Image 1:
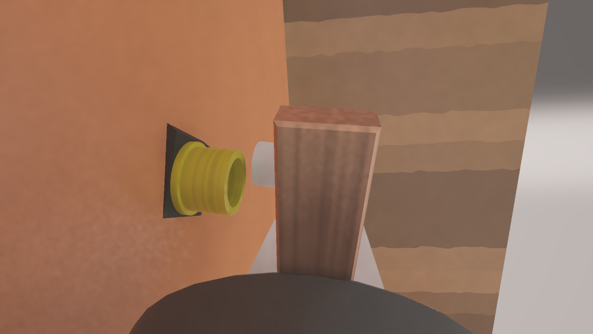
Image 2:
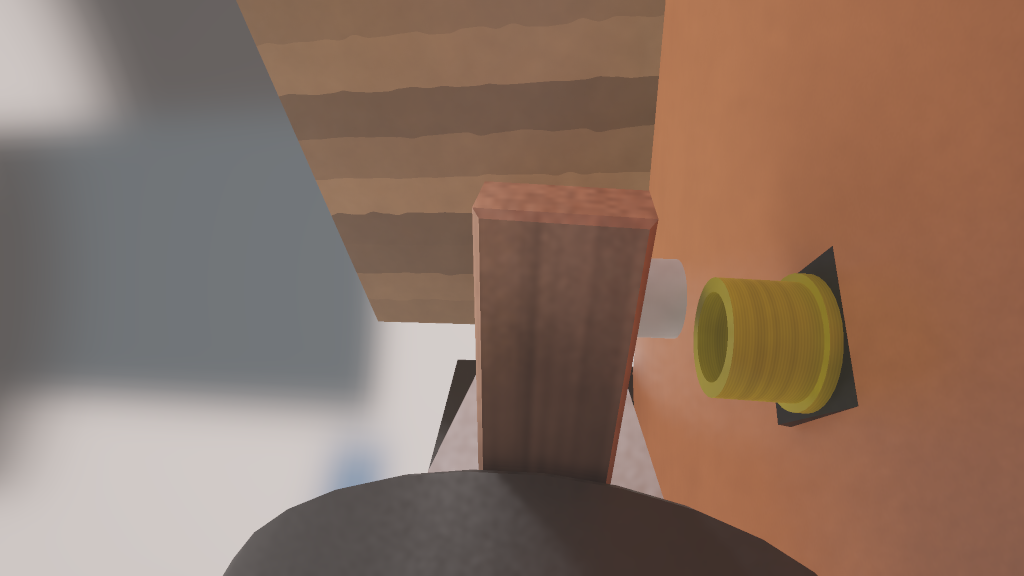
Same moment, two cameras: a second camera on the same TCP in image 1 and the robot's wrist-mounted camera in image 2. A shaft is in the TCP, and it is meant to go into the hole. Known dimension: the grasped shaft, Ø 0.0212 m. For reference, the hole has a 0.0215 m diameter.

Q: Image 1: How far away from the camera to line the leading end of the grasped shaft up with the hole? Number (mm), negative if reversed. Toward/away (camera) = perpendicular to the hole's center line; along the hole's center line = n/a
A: -14

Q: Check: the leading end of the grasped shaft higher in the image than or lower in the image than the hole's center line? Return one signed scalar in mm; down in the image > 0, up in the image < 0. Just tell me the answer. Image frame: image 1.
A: -10

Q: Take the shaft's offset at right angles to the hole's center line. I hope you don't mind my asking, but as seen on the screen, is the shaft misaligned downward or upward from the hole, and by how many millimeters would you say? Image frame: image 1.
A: Upward, 10 mm

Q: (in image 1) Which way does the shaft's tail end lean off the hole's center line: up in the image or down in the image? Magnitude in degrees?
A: 1° down

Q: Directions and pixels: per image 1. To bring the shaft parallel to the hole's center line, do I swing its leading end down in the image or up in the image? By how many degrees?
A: 1° down

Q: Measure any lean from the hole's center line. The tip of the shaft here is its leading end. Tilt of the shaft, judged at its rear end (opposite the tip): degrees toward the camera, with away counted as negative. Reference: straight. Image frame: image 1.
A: 2°

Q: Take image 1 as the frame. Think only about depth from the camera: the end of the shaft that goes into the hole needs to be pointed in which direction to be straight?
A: Toward the camera
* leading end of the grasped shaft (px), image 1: (258, 163)
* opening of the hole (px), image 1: (236, 182)
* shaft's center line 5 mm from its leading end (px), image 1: (268, 164)
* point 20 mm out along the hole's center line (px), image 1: (281, 187)
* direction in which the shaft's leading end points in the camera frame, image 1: [-0.98, -0.11, 0.16]
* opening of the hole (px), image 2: (711, 336)
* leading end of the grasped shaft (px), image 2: (674, 298)
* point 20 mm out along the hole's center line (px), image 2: (626, 331)
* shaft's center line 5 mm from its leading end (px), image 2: (655, 298)
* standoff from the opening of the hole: 5 mm
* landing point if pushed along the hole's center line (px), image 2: (694, 300)
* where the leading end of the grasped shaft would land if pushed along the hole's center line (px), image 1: (247, 162)
